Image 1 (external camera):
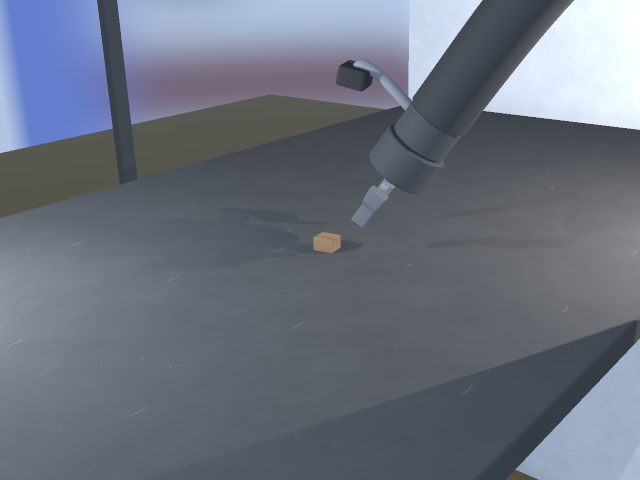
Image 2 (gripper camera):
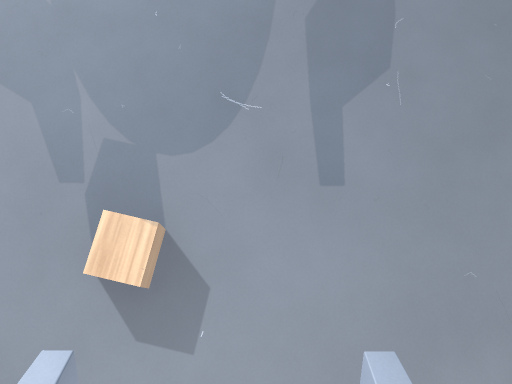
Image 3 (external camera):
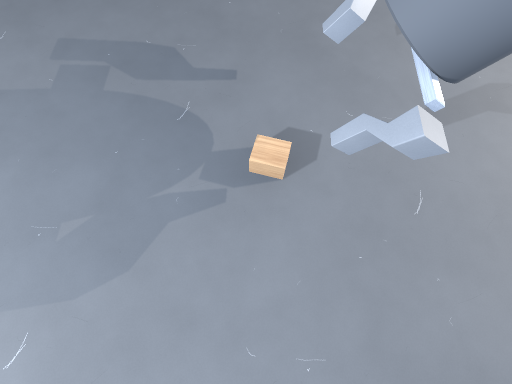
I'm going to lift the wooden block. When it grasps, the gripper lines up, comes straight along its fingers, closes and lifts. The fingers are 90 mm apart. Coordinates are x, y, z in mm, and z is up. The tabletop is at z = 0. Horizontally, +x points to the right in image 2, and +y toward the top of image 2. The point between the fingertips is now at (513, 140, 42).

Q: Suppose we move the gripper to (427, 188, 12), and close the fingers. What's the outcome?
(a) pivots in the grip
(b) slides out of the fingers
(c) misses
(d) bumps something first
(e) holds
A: d

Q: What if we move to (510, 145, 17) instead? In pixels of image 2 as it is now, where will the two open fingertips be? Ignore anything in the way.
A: (93, 348) and (336, 349)
